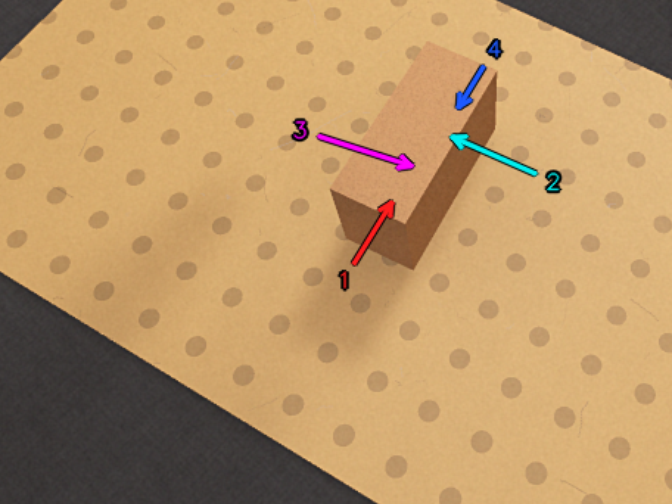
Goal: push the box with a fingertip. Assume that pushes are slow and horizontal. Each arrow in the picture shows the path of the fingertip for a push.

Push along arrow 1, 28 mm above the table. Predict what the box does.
It slides along with almost no turn.
